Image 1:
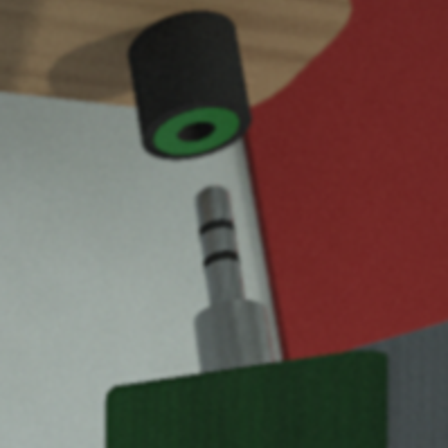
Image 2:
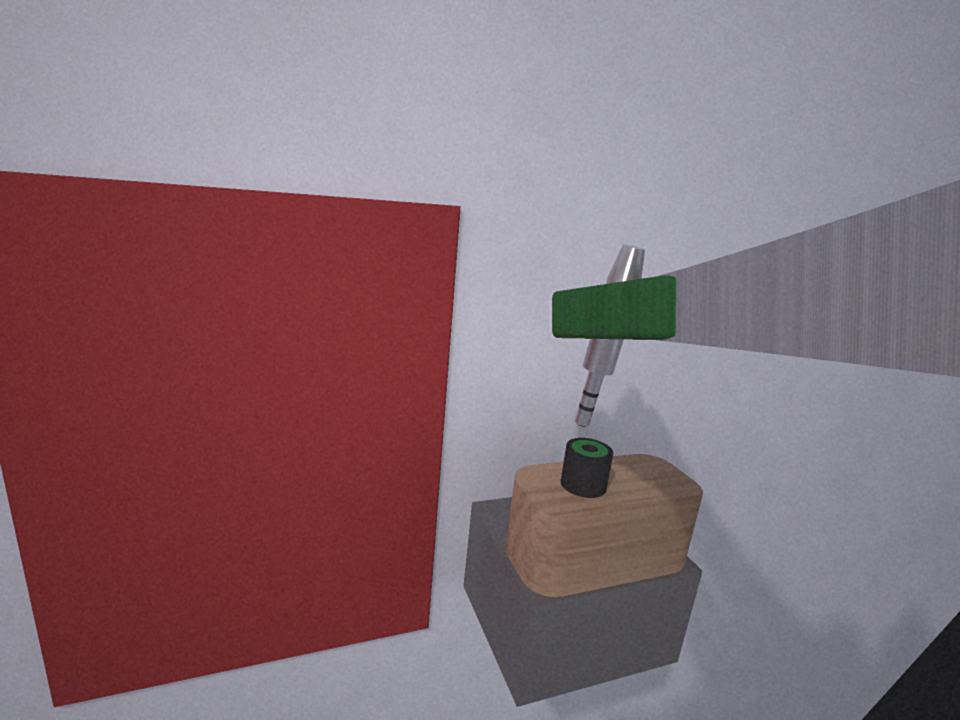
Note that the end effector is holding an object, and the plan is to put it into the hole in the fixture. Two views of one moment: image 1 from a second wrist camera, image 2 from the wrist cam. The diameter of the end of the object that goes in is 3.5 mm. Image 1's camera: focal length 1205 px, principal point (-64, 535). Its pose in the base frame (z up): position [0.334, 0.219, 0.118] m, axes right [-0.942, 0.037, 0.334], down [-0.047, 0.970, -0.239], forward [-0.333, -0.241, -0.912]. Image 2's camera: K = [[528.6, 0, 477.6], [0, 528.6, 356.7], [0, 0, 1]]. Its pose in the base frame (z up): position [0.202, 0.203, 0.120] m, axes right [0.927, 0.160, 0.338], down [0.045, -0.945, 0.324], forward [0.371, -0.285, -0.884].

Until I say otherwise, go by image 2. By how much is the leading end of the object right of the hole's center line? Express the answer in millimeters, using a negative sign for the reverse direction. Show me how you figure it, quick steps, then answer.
Tip at (581, 424), hole at (589, 448)
Gap along the axis ≈ 5.4 mm
Pushed straight in, it lands at (578, 445)
Its miss has a component of 12.1 px left
Scale that way ≈ 4.42 px/mm
Offset = 12.1 / 4.42 = 2.7 mm
So: -2.7

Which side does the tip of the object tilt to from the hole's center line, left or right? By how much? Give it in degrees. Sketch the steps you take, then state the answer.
Tip at (581, 424)
30 mm back along its center line: (618, 299)
If it were straight, that would be at (603, 296)
The difference has a component of 15.7 px right
At about 4.86 px/mm, that's 15.7 / 4.86 = 3.2 mm
Its back end leans asin(3.2 / 30) = 6° that way, so its tip points left
So: left, 6°

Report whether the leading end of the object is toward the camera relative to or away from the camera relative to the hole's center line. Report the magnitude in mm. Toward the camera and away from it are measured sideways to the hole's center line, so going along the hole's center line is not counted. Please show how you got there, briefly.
Image 2: tip at (581, 424), hole at (589, 448)
Image 1: tip at (211, 192), hole at (196, 131)
Let g be the gap along the axis, d the offset away from image 2's camera, and s the offset to the right in image 2
s ≈ -2.8 mm
In image 2 it looks 5.0 mm out along the axis: 0.9 g + 0.44 d + 0.01 s = 5.0
In image 1 it looks 0.4 mm across the axis (right is positive): -0.95 d - 0.32 s = 0.4
Solving: g = 5.3 mm, d = 0.5 mm
So: away, 0.5 mm

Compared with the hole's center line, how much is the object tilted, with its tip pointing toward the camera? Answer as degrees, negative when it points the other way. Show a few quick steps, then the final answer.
Tip at (581, 424)
30 mm back along its center line: (618, 299)
If it were straight, that would be at (603, 296)
The difference has a component of 0.4 px toward the camera
At about 0.84 px/mm, that's 0.4 / 0.84 = 0.5 mm
Its back end leans asin(0.5 / 30) = 1° that way, so its tip points away from the camera
So: -1

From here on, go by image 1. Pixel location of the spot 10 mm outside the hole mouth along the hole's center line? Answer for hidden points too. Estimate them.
(211, 223)

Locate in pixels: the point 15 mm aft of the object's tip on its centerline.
(230, 326)

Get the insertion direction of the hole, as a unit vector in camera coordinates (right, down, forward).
[-0.11, -0.97, 0.22]

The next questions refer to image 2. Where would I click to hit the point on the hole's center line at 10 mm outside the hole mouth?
(596, 408)

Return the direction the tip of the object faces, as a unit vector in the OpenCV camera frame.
[-0.19, 0.92, 0.35]

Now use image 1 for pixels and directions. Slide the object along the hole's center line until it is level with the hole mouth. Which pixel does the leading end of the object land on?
(202, 143)

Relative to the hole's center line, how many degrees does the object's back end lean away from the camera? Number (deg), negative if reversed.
-6

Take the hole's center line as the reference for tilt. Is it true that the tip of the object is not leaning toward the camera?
Yes
